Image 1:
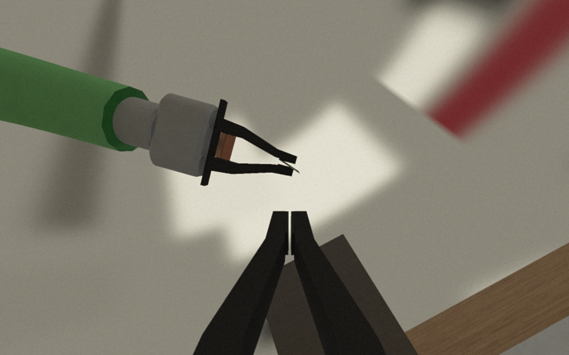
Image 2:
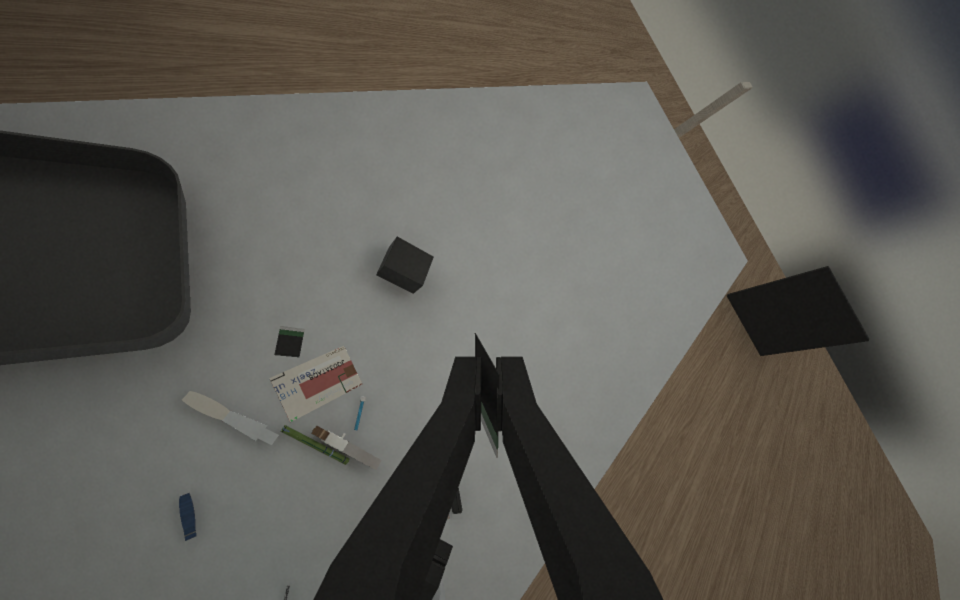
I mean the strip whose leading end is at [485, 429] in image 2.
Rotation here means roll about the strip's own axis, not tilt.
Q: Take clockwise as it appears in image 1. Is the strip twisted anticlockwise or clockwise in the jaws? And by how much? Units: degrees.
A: clockwise, 18.5 deg

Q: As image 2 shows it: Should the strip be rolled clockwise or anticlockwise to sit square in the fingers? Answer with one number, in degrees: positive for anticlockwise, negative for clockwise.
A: -18.5

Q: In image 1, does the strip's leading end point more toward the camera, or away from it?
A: toward
